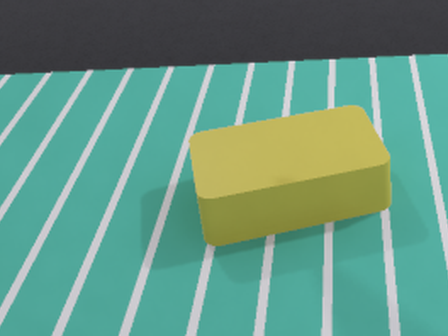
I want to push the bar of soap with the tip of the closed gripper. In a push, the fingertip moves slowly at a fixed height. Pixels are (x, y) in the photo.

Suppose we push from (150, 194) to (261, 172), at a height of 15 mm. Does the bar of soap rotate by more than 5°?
No
